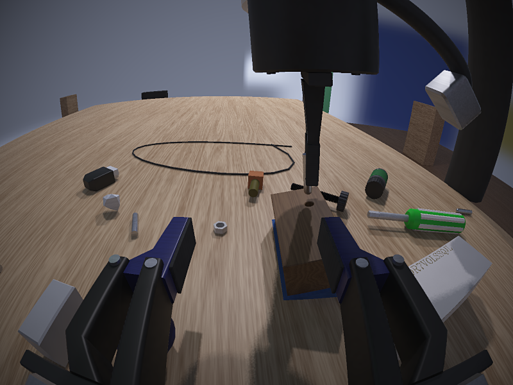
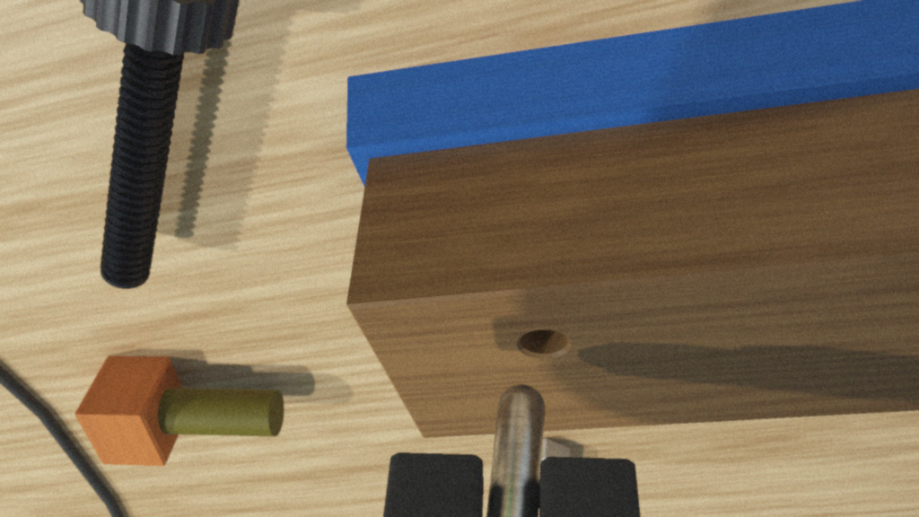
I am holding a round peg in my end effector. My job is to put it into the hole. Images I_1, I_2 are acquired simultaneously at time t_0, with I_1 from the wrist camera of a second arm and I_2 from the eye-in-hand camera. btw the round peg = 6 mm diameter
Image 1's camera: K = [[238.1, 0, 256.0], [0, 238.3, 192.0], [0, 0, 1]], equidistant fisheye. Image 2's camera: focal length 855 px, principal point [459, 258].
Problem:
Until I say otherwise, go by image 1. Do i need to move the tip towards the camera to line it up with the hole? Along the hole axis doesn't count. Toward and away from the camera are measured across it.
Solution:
yes
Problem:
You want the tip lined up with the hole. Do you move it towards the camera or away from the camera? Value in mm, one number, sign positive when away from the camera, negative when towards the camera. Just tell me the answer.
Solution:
-2.7
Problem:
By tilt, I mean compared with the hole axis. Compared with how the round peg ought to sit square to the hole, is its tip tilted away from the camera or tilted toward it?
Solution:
Toward it
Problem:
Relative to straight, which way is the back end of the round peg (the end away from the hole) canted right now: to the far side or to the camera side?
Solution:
Far side
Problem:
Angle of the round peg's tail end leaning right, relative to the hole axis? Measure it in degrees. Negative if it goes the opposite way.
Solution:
+3
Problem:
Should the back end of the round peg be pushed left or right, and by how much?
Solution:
Left, 3°
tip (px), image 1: [308, 194]
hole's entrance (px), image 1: [309, 203]
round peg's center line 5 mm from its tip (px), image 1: [307, 187]
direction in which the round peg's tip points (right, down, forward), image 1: [0.11, 0.90, 0.43]
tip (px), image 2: [523, 388]
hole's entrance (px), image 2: [544, 344]
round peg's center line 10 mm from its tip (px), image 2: [517, 459]
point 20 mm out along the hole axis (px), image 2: [545, 490]
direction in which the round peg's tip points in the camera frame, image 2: [0.12, -0.75, 0.65]
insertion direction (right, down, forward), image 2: [0.05, -0.79, 0.61]
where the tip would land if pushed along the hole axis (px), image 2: [523, 345]
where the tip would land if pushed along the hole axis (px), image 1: [308, 201]
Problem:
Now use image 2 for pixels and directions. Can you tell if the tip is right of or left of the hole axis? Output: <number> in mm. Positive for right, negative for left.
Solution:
-2.7
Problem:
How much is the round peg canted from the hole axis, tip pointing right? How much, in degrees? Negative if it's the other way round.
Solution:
+4
